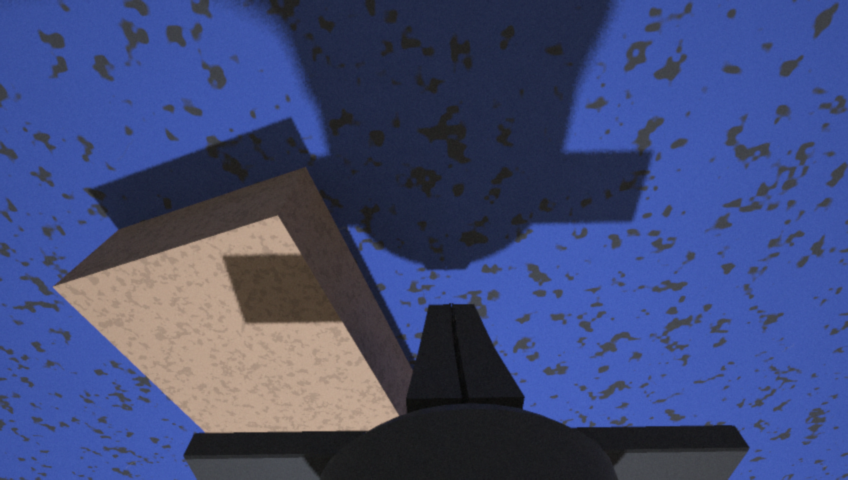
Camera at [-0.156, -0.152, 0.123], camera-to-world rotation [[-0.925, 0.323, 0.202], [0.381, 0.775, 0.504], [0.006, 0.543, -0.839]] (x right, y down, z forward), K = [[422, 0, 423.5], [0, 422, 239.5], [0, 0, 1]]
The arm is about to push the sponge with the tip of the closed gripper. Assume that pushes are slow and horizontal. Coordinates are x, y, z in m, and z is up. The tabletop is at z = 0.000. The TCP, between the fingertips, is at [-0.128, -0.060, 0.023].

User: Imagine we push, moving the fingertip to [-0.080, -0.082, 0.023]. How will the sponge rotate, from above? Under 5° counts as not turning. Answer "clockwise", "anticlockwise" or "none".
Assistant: anticlockwise
